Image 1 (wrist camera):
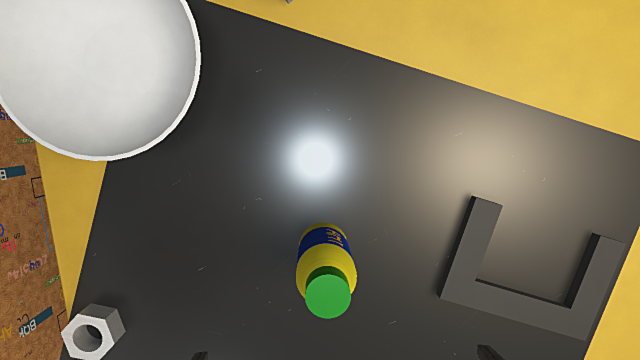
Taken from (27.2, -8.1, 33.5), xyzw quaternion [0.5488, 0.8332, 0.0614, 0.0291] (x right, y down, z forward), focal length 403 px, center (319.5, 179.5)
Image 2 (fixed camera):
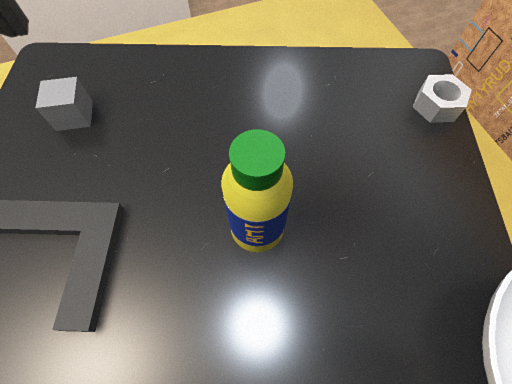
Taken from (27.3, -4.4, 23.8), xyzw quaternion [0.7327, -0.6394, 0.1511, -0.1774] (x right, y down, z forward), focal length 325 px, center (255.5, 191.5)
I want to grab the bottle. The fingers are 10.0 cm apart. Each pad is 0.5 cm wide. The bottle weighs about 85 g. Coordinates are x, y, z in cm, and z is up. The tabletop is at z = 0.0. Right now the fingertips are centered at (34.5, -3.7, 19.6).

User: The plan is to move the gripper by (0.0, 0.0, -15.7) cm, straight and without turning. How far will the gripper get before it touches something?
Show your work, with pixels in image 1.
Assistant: Path of the gripper's tip: (343, 352) to (327, 237)
Height above the table: 19.6 cm to 3.9 cm
Nothing is in the way.
Answer: All the way

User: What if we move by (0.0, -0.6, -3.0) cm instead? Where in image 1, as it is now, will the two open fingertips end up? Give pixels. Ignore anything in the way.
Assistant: (213, 313) and (438, 308)

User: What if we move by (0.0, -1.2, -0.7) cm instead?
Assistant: (184, 334) and (442, 328)
